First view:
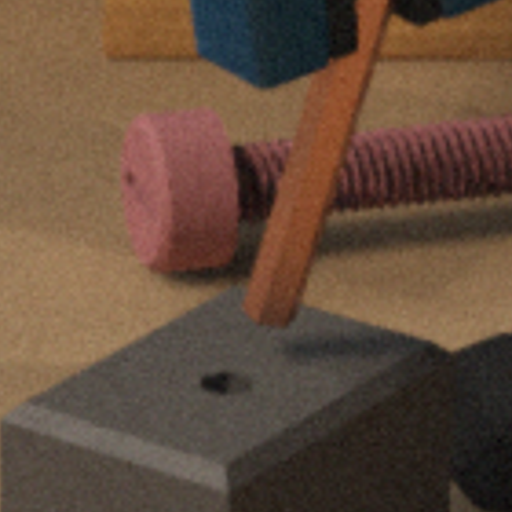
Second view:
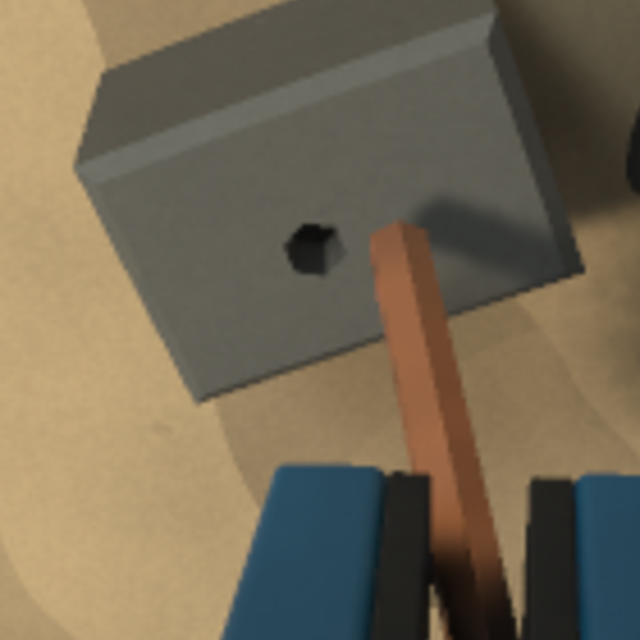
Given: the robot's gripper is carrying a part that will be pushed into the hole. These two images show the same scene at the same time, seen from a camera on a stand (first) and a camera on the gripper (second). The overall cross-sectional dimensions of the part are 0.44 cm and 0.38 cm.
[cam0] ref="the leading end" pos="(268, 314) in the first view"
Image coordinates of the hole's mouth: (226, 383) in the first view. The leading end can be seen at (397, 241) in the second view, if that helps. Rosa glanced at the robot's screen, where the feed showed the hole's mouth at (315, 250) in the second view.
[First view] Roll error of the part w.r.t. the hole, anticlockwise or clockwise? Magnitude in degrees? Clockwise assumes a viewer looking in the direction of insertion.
Clockwise, 20°

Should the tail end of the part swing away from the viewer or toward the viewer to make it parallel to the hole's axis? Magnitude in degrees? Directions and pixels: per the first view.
Away, 10°

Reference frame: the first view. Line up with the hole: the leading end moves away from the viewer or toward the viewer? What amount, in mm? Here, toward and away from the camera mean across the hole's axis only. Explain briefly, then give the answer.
The first view: leading end at (268, 314), hole at (226, 383)
The second view: leading end at (397, 241), hole at (315, 250)
Let g be the gap along the axis, d the offset away from the first view's camera, and s the offset to the right in the first view
s ≈ 3.2 mm
In the first view it looks 5.6 mm out along the axis: 0.91 g + 0.42 d = 5.6
In the second view it looks -0.4 mm out along the axis: 0.46 g - 0.72 d + 0.52 s = -0.4
Solving: g = 3.7 mm, d = 5.3 mm
So: Toward, 5.3 mm
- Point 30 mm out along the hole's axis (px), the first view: (233, 29)
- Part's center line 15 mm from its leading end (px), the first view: (316, 160)
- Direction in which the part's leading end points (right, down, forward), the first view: [-0.13, 0.80, 0.59]
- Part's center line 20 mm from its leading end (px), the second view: (444, 464)
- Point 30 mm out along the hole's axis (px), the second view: (322, 501)
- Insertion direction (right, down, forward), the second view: [-0.07, -0.60, 0.80]
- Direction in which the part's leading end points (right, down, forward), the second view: [-0.15, -0.79, 0.60]
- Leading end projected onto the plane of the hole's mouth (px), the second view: (394, 217)
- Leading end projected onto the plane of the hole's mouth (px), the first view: (267, 356)

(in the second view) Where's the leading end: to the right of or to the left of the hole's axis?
Right

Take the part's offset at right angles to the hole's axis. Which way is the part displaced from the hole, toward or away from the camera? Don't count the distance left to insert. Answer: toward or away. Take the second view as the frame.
toward

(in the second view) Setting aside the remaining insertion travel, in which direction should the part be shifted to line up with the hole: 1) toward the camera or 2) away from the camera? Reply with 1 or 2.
2
